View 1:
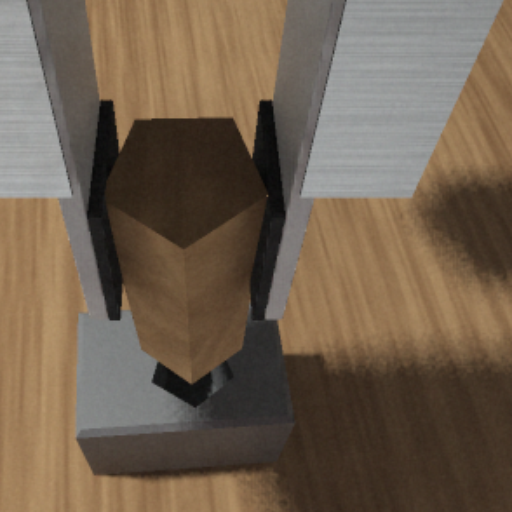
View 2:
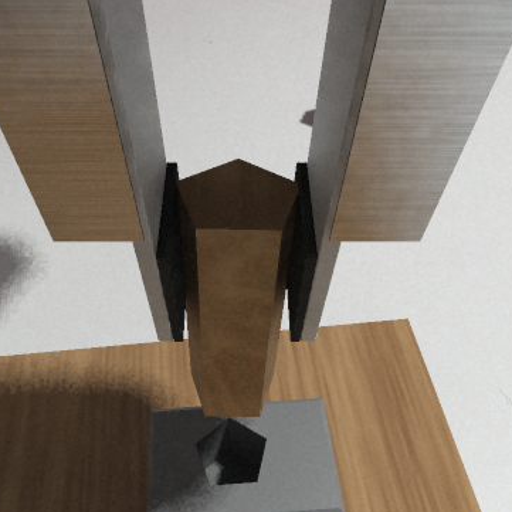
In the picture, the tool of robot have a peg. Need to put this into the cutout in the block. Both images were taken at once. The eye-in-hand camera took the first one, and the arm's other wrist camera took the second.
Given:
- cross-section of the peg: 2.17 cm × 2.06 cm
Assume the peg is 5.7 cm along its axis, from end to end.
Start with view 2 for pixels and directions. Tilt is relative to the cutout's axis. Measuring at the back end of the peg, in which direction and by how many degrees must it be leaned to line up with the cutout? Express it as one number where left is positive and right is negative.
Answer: +2°
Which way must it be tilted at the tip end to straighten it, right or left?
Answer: right
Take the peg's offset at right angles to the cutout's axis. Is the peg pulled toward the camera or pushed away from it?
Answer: pushed
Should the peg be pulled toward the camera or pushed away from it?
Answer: pulled
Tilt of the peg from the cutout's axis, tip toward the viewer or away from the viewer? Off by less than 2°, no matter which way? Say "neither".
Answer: Toward
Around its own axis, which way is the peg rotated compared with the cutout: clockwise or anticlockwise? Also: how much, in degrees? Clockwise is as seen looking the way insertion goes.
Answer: 4° clockwise
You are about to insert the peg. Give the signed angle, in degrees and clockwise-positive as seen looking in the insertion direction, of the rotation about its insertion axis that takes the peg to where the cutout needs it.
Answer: -4°
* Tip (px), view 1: [191, 333]
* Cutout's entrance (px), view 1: [192, 367]
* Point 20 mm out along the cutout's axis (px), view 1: [192, 332]
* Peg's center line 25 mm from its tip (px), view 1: [189, 282]
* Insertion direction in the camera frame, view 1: [0.00, 0.51, 0.86]
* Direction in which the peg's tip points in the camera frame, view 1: [0.03, 0.41, 0.91]
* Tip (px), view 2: [232, 385]
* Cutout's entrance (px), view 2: [231, 452]
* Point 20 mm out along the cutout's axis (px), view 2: [230, 426]
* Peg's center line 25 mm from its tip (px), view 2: [234, 321]
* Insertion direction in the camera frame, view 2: [0.00, 0.56, 0.83]
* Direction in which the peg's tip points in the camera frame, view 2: [-0.03, 0.65, 0.76]
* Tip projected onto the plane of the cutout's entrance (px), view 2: [233, 432]
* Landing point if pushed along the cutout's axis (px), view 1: [190, 389]
